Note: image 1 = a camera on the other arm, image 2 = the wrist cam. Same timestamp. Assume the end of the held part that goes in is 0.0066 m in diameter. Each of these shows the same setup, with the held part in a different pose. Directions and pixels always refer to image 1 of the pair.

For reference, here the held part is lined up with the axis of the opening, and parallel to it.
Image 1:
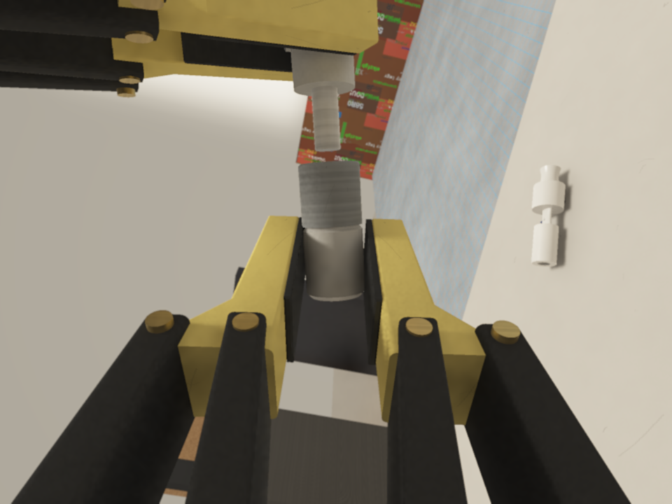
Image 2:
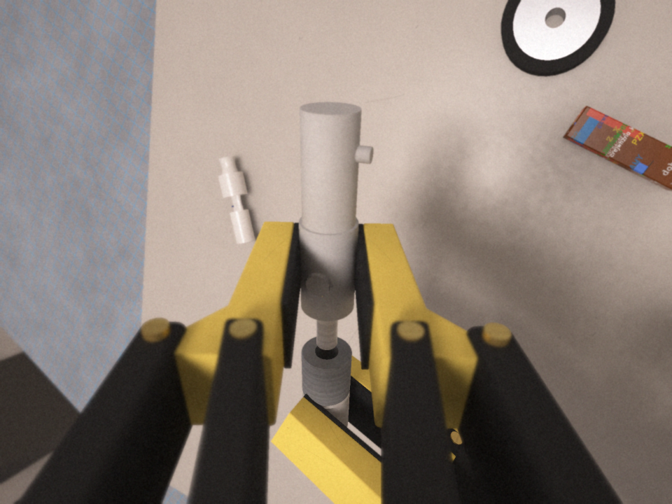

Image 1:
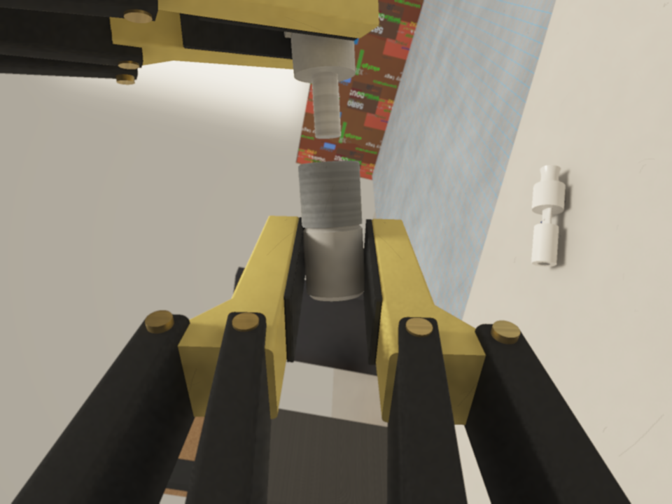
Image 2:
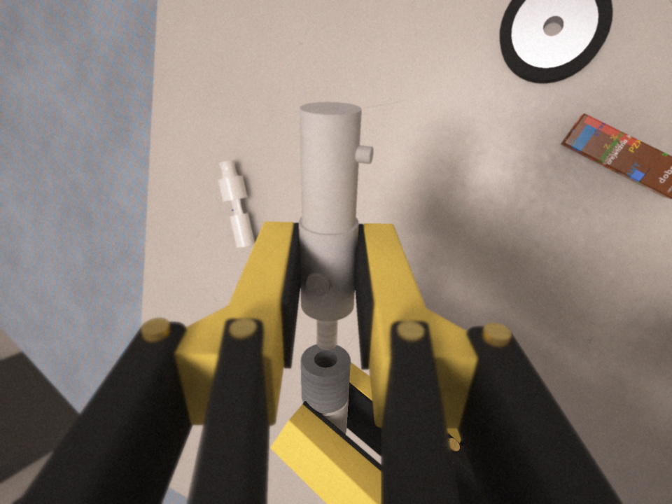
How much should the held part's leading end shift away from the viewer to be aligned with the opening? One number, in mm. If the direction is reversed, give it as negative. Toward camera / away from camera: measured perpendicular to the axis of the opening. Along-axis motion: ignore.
0.1
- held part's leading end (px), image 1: (328, 136)
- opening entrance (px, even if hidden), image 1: (328, 163)

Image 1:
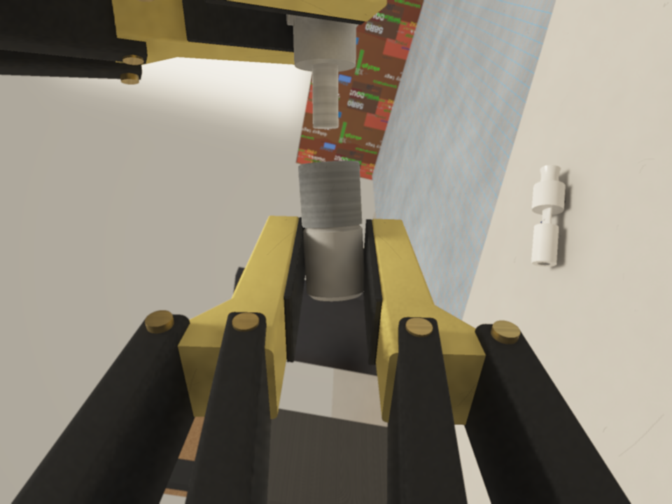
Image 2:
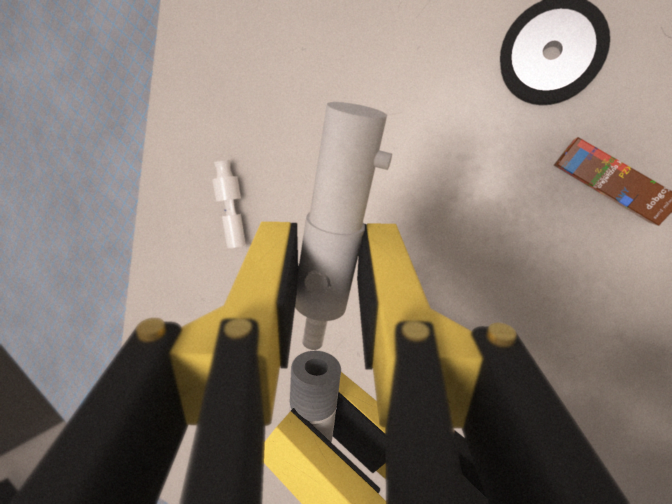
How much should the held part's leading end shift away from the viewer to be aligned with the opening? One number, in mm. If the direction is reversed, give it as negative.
-2.0
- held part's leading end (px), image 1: (325, 127)
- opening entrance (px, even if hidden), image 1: (328, 163)

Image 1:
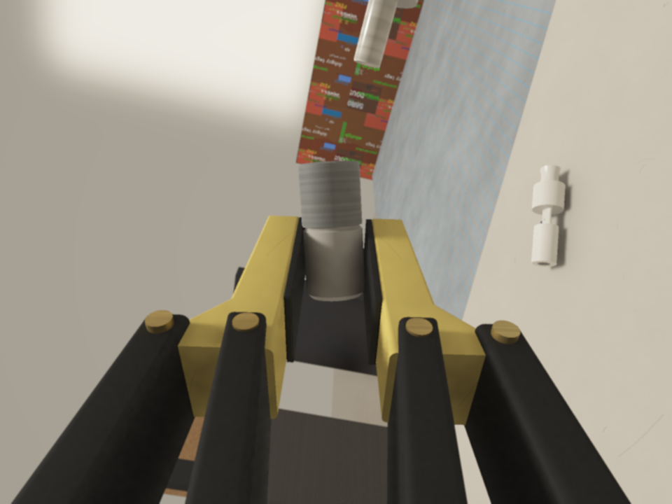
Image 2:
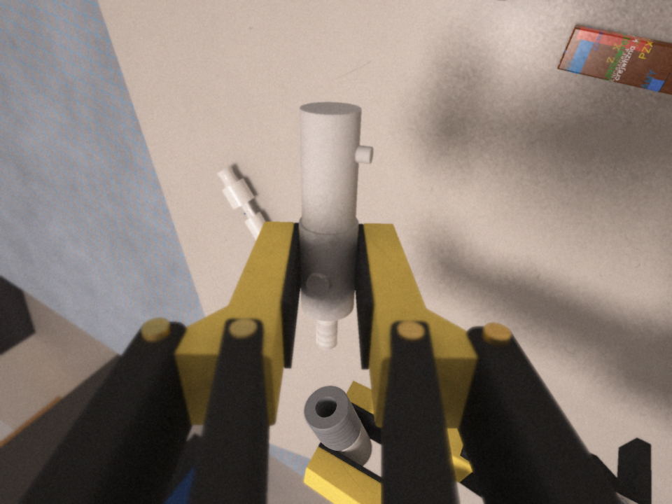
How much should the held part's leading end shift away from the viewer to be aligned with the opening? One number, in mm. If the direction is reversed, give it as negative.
2.3
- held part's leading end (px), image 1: (366, 64)
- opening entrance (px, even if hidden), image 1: (328, 163)

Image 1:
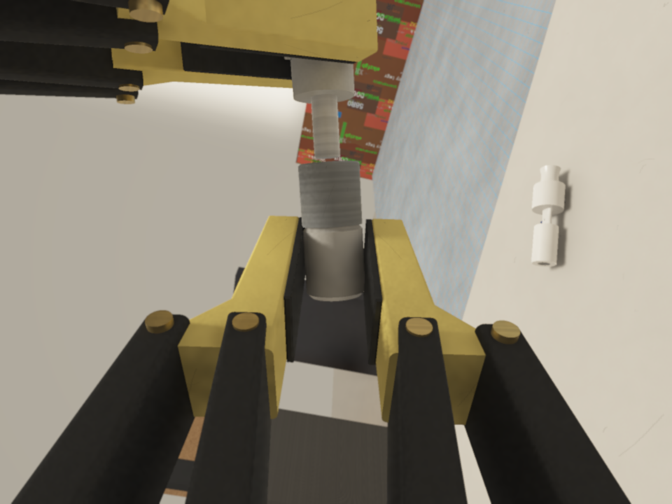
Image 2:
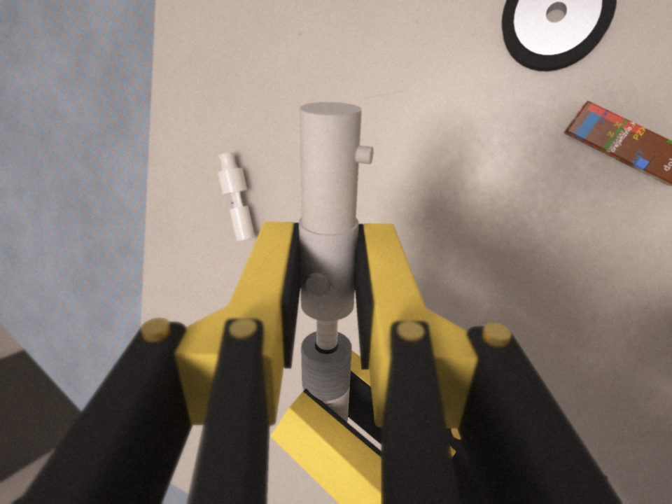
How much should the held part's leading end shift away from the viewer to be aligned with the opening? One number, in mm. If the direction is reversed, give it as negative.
0.2
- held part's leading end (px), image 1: (327, 157)
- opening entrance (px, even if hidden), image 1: (328, 163)

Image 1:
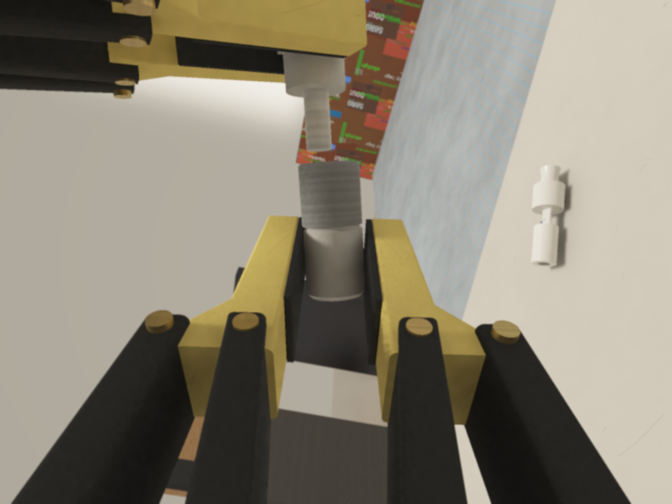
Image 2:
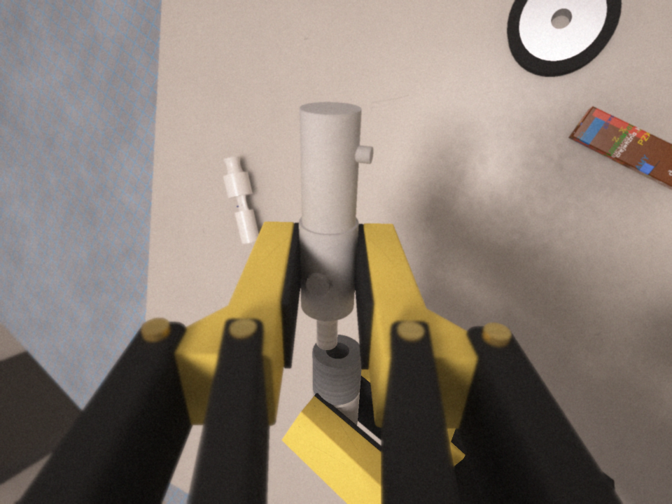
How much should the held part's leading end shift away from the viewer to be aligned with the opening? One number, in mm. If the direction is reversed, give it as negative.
-2.7
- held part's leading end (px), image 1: (319, 150)
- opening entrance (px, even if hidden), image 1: (328, 163)
